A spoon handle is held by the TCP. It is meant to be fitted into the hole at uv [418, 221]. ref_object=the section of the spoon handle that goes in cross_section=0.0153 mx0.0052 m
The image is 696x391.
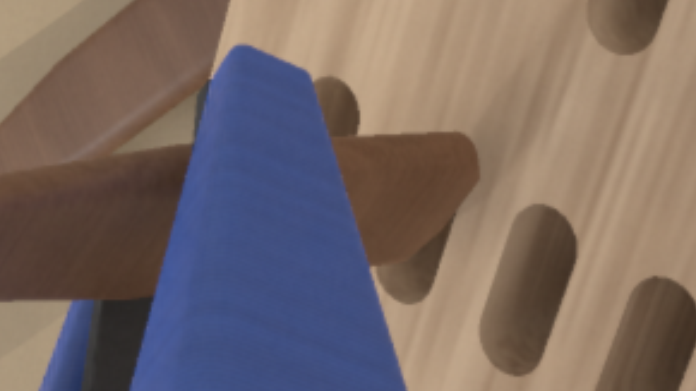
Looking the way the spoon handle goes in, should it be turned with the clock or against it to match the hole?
Against it
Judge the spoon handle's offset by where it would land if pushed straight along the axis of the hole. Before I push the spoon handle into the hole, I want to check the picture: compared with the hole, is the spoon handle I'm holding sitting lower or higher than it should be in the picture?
higher
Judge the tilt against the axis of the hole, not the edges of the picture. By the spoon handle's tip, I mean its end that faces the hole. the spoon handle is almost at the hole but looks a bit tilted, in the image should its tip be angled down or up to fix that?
its tip should be angled up.
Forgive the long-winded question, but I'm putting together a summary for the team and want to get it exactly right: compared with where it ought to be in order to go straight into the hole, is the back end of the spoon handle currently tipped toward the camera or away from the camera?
Toward
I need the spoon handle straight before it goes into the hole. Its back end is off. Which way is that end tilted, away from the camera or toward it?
Toward the camera.
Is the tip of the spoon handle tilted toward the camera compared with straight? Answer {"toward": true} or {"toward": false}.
{"toward": false}
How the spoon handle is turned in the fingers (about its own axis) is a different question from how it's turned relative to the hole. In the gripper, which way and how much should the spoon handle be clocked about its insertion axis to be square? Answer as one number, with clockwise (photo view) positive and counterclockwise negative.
4°
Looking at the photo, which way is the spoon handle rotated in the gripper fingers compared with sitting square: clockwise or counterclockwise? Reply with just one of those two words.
counterclockwise
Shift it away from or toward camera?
Away
